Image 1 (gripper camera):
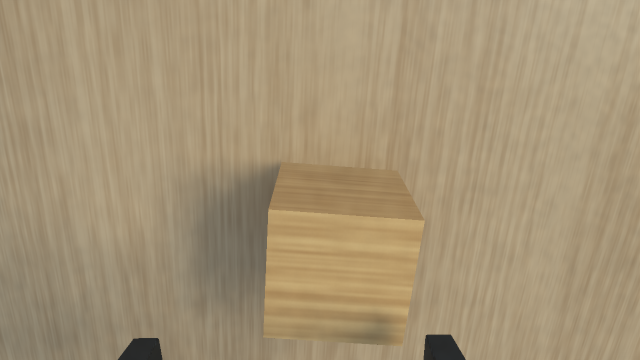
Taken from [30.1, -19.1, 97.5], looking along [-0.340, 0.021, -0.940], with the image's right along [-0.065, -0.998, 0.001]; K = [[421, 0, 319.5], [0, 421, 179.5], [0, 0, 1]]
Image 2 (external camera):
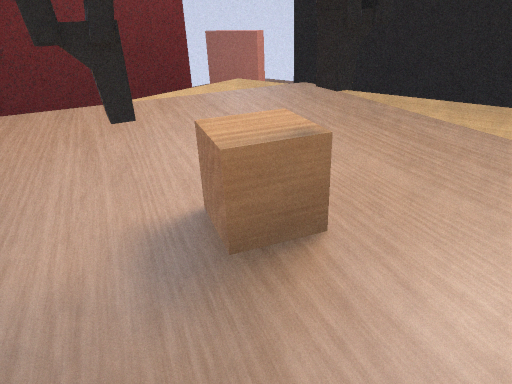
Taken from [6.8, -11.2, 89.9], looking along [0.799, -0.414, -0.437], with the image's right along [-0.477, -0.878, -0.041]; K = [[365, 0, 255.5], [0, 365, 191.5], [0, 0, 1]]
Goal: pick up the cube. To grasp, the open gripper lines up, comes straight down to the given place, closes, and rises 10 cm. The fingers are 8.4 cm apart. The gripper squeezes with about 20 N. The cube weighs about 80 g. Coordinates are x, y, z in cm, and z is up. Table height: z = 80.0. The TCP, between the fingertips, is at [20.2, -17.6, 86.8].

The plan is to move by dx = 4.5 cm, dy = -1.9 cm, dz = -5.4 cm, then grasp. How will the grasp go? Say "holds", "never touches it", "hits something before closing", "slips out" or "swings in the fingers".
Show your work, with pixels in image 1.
Open fingertips: [235, 170] and [442, 167]
Their height above the table: 1.4 cm
Way in: clear.
The fingers overlap it by 3.7 cm from their tips.
Width at the pads: 5.2 cm
Once gripped, the pads press on it about 5° from head-on.
Weight: about 80 g
Center of mass: [336, 246], 2.5 cm horizontally from the middle of where it's gripped
The pads can hold that.
Answer: holds

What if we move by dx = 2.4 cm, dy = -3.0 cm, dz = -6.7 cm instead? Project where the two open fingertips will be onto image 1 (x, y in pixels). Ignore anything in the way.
[270, 201] and [457, 199]

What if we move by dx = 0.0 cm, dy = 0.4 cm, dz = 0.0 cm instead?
[148, 359] and [409, 356]
